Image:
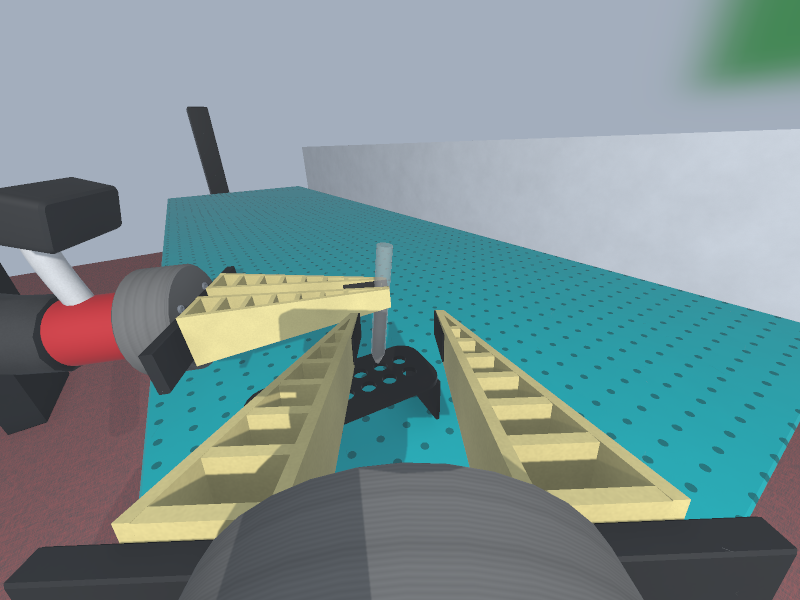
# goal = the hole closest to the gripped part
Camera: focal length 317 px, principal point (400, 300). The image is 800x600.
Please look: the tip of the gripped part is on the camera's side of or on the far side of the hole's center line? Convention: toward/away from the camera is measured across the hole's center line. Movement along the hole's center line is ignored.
camera's side
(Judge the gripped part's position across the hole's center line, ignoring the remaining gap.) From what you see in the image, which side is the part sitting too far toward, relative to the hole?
The left
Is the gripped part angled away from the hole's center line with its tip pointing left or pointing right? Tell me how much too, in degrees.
left, 7°
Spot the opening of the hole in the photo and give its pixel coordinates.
(380, 366)
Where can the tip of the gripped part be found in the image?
(377, 362)
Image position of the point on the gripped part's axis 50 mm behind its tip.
(381, 303)
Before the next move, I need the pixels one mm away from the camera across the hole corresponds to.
0.8
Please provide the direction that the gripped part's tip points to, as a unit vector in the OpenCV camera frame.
[-0.08, 0.90, 0.43]
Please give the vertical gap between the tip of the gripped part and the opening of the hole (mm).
6.8 mm
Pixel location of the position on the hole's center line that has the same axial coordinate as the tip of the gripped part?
(379, 359)
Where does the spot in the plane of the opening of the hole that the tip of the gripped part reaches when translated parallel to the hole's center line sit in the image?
(377, 369)
